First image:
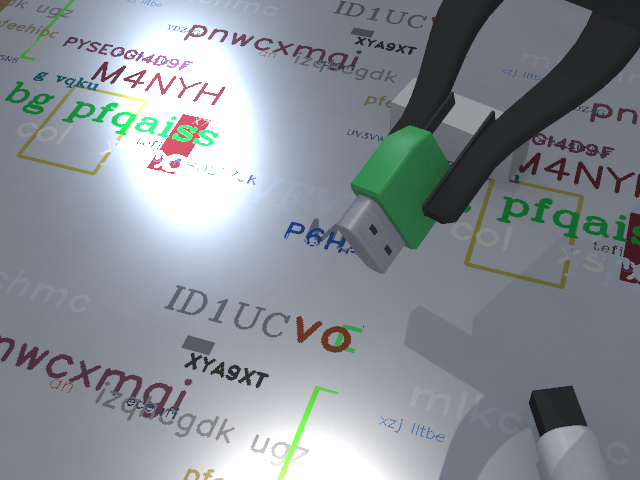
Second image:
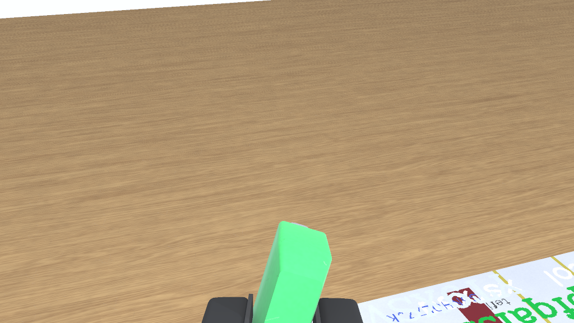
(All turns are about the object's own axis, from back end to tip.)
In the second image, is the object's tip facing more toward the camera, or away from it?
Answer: away
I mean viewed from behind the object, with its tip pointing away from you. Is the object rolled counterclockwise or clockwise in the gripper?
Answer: clockwise
